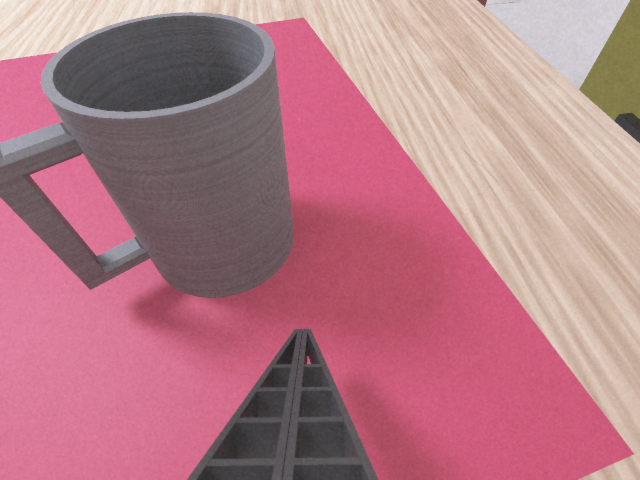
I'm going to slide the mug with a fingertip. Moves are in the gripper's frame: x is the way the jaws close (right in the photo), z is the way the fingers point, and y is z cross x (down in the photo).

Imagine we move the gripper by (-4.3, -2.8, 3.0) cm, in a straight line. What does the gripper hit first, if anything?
The mug

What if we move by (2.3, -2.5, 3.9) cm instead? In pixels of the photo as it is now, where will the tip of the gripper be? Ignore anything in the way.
(353, 256)

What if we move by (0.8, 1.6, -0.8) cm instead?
(323, 389)

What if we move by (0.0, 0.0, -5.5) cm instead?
(291, 434)

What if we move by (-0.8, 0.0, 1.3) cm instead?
(286, 327)

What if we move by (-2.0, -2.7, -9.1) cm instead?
(106, 434)
